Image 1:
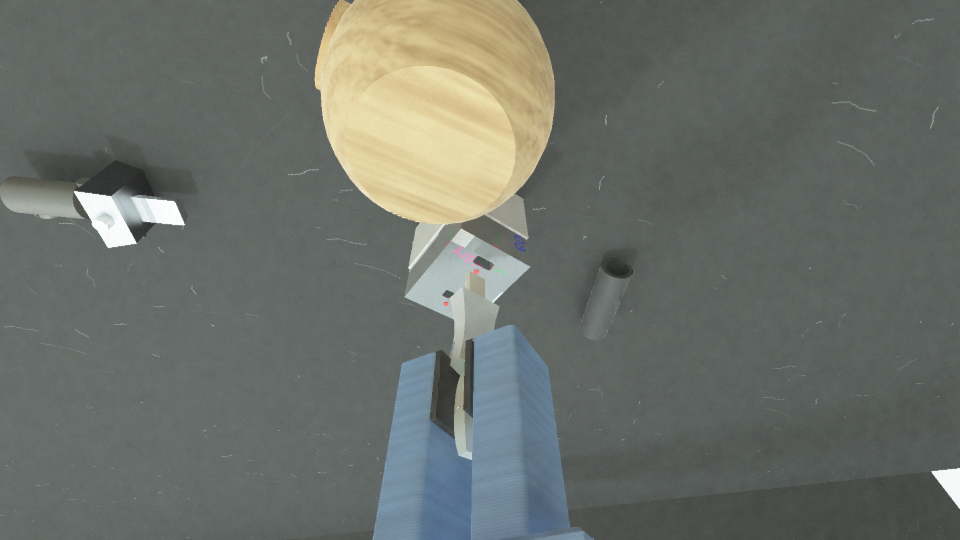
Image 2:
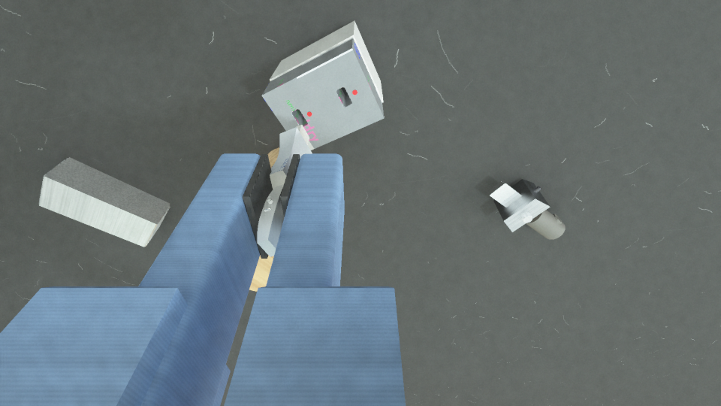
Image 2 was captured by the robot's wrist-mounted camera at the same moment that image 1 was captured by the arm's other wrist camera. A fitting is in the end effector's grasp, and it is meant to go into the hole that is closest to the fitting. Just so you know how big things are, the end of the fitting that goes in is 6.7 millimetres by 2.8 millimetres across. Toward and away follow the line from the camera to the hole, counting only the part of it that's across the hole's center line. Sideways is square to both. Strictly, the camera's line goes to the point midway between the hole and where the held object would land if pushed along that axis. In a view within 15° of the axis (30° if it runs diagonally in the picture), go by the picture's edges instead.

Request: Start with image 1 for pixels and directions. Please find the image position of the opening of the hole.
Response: (483, 263)
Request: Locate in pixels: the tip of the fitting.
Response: (475, 277)
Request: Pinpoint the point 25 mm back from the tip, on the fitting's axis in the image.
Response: (474, 333)
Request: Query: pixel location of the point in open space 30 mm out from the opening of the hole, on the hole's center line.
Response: (484, 326)
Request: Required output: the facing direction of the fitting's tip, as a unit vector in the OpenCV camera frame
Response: [0.00, -0.67, 0.74]
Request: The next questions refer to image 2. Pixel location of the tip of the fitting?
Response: (302, 132)
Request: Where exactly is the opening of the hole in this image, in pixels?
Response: (299, 118)
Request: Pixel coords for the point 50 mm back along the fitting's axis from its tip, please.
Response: (278, 215)
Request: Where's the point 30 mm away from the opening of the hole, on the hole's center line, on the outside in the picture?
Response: (287, 156)
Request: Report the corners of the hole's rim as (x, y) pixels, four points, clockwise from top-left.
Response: (290, 112), (298, 108), (308, 124), (300, 127)
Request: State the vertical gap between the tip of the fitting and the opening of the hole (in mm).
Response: 8.2 mm
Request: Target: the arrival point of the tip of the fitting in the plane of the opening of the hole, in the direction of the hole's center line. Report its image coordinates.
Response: (305, 123)
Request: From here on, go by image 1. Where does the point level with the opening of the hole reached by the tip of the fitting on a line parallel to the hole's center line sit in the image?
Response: (475, 261)
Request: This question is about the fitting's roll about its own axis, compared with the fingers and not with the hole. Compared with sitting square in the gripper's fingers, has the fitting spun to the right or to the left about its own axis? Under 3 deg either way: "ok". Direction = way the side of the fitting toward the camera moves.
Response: left
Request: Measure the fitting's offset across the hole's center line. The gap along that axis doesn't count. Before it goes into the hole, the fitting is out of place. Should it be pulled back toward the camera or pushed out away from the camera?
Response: Pushed out
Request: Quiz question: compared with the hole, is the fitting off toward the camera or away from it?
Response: Toward it
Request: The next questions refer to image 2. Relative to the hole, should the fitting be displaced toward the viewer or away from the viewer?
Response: Toward the viewer
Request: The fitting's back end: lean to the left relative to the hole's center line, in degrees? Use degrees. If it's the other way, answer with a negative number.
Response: 0
